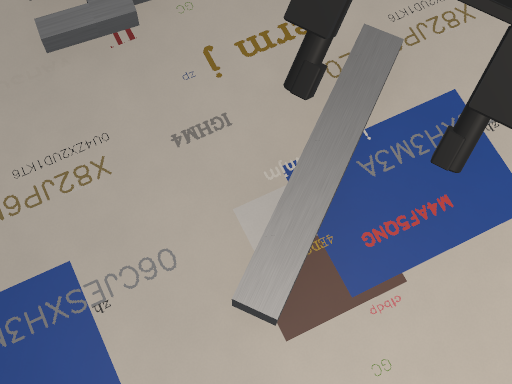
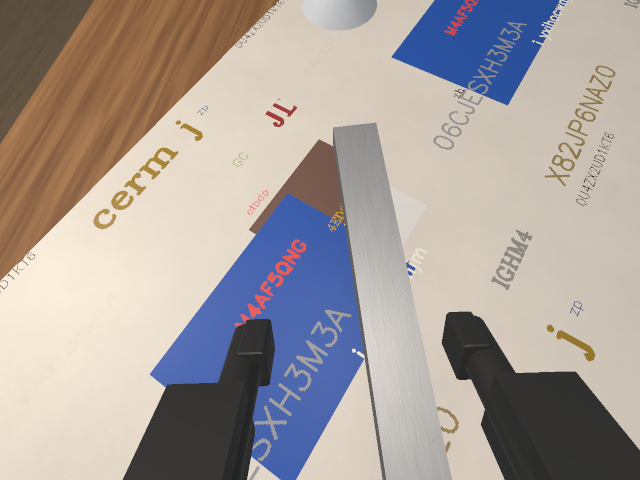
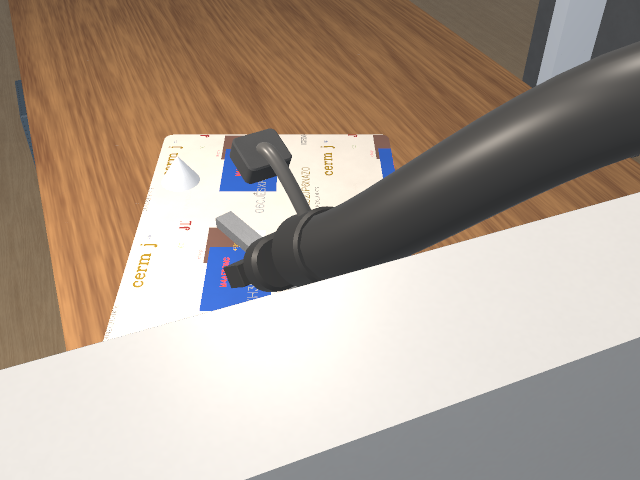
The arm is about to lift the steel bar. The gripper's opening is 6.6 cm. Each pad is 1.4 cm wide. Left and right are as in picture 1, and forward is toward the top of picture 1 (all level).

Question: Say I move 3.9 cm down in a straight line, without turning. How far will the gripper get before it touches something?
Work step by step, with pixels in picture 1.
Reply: Path of the gripper's tip: (369, 128) to (356, 161)
Height above the table: 2.0 cm to -1.9 cm
After 1.5 cm, a finger hits the table at (297, 102).
Answer: About 1.5 cm
